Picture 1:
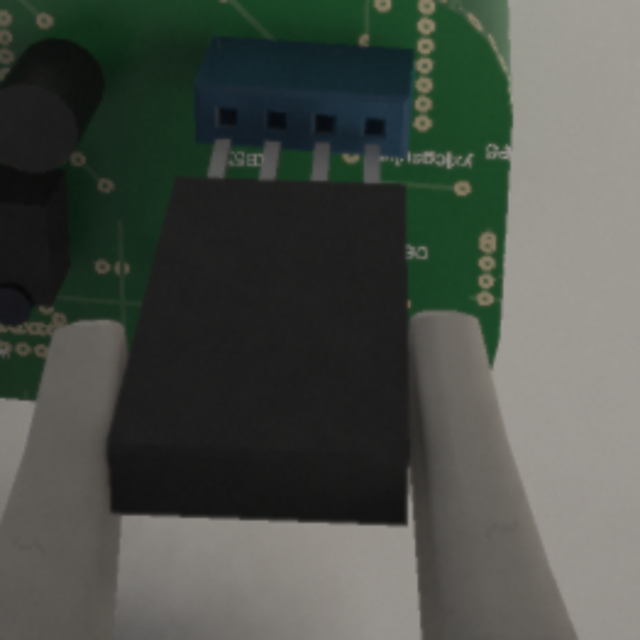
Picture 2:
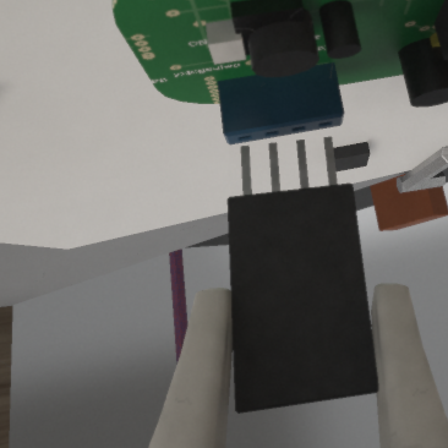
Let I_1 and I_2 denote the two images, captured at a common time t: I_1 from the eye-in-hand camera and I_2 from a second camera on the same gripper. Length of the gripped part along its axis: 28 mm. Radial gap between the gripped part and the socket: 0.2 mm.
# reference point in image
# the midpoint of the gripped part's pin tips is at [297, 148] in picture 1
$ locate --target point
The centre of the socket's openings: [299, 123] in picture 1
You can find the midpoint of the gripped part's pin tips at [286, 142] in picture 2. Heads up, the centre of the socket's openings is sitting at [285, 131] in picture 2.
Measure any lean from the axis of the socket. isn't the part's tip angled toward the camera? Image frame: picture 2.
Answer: no

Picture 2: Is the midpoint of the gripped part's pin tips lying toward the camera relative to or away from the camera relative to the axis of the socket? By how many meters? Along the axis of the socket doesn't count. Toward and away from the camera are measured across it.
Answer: Toward, 0.0009 m

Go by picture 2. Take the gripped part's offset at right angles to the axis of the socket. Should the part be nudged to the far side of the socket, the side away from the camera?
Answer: Yes

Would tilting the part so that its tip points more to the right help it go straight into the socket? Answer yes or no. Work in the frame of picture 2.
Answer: no
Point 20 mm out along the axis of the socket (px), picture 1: [251, 315]
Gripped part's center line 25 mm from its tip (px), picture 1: [263, 436]
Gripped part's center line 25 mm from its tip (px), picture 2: [305, 367]
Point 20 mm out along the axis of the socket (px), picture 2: [311, 298]
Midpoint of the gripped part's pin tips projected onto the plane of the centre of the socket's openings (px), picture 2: [284, 129]
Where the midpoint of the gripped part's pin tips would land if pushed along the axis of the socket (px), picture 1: [301, 135]
